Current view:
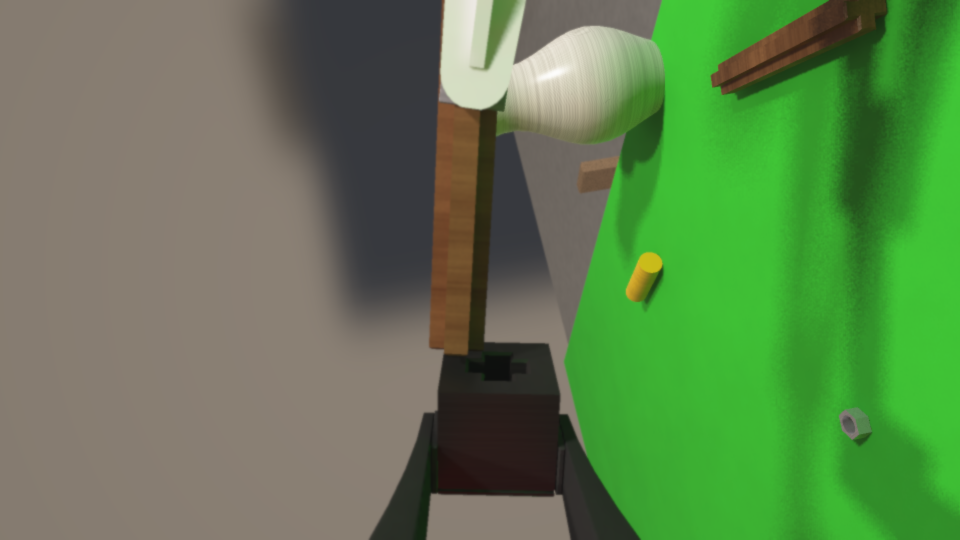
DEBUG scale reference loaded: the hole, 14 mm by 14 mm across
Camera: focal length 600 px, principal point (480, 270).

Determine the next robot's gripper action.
Tilt the held component's tail end 2.1 degrees left and 6.2 degrees toward the camera, pivoting on its tip. Move the held component 10 mm right and 4 mm toward the camera. Then push it straight in.

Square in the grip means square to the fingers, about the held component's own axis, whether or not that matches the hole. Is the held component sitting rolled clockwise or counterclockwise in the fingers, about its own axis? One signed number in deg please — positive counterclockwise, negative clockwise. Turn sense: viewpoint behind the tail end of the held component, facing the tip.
-0.1

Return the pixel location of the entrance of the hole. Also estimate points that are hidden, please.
(497, 365)

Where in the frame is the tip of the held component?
(456, 347)

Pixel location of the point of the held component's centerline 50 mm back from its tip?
(466, 136)

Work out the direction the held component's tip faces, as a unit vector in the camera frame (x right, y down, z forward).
[-0.05, 0.98, 0.20]

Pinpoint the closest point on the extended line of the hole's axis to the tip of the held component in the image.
(498, 356)

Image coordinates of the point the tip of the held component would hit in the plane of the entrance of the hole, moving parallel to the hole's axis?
(456, 356)

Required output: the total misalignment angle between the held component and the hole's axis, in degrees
6.5 degrees
